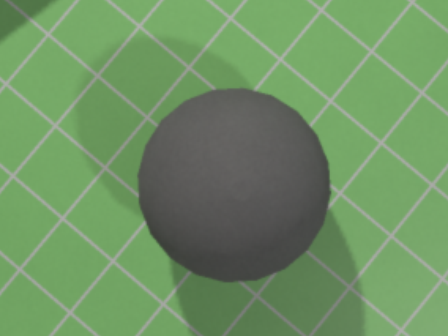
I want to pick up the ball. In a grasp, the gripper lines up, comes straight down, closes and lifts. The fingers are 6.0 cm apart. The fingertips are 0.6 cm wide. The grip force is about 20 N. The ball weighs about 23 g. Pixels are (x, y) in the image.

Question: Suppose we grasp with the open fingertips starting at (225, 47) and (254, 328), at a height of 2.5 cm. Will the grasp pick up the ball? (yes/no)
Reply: yes
